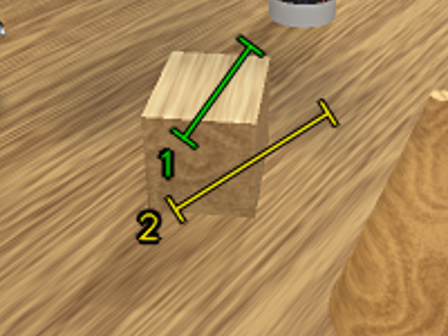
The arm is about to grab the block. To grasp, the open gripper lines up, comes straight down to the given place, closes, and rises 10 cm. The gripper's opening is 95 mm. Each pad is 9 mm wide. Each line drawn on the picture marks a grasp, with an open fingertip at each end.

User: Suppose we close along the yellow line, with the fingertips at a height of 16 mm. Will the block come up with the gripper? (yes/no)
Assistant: no
